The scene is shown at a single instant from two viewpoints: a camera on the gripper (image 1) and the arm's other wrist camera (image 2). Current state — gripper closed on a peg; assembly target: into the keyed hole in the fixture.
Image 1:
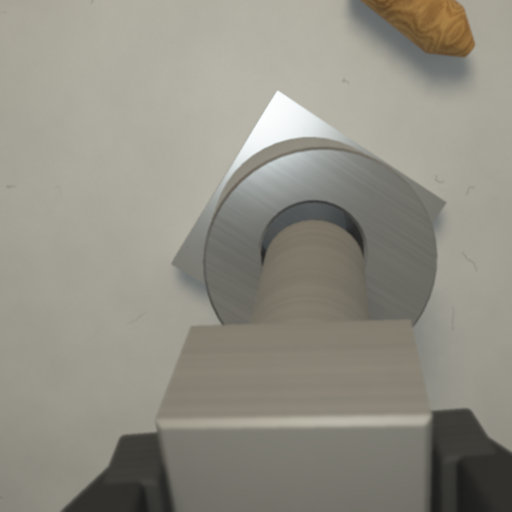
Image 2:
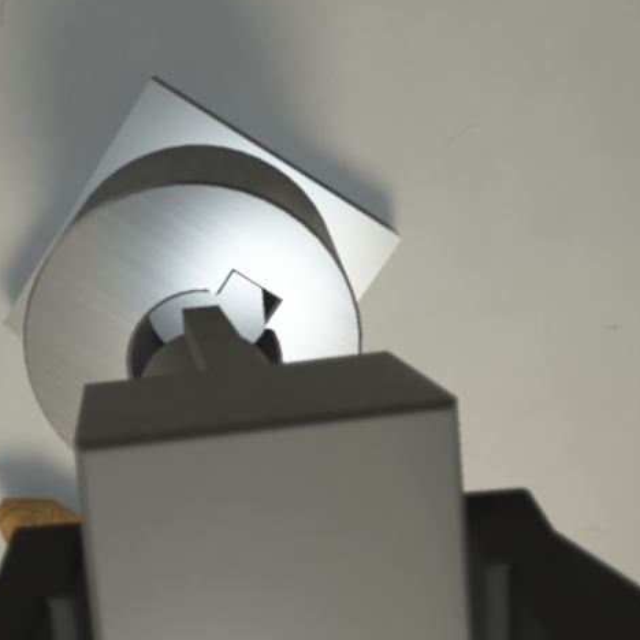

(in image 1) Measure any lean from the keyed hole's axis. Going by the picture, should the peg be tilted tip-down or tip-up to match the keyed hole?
tip-down

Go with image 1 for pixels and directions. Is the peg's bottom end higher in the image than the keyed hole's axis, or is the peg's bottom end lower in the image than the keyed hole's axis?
higher

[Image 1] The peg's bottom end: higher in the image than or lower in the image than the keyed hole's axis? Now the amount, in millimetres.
higher, 0.6 mm

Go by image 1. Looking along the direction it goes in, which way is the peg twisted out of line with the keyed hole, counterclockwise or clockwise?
It's twisted 37° counterclockwise out of line.

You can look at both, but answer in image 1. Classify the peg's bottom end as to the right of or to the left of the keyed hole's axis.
left

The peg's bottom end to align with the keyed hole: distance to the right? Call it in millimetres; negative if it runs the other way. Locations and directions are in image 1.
1.3

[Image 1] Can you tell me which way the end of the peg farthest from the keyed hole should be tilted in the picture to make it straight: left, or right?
Right

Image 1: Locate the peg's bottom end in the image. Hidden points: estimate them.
(313, 266)

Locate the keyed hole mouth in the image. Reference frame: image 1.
(312, 254)

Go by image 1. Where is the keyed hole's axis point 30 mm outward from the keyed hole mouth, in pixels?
(322, 279)

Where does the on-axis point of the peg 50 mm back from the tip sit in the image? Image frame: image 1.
(308, 358)

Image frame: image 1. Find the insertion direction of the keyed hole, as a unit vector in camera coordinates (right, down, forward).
[-0.03, -0.24, 0.97]

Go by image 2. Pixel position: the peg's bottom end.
(208, 398)

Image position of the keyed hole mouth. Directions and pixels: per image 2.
(204, 364)

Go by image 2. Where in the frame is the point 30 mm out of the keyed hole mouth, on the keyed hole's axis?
(200, 420)

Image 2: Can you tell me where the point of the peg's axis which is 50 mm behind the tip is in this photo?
(235, 471)

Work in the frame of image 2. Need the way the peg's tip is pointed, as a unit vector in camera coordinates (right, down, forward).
[-0.12, -0.09, 0.99]

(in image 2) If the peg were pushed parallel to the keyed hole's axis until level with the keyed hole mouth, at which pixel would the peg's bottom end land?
(210, 366)

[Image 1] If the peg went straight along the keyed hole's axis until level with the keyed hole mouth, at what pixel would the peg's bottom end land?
(308, 252)
